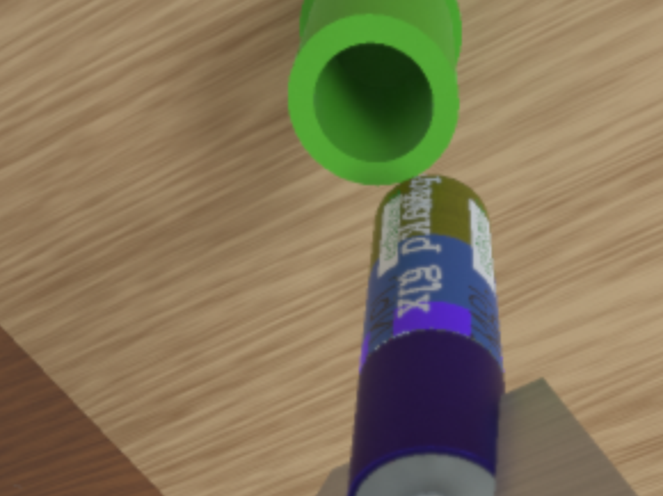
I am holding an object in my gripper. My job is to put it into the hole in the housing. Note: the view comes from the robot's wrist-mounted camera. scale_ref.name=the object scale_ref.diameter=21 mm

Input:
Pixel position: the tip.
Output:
[432, 227]
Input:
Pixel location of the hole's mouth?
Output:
[373, 105]
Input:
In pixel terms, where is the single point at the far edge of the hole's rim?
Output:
[373, 162]
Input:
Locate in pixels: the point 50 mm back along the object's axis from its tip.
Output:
[431, 406]
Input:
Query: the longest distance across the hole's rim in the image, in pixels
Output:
123 px
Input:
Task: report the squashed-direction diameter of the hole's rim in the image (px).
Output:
117 px
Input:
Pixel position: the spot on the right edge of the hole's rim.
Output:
[433, 108]
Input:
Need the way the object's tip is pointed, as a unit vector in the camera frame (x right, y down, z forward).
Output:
[-0.02, -0.67, 0.74]
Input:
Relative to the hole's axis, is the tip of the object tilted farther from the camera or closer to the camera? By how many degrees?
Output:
Closer, 2°
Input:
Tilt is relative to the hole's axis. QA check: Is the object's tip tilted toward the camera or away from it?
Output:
The tip is tilted 2° toward the camera.
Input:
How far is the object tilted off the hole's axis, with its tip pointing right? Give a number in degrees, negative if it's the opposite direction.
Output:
1
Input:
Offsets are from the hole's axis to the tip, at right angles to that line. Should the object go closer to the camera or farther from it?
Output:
Closer
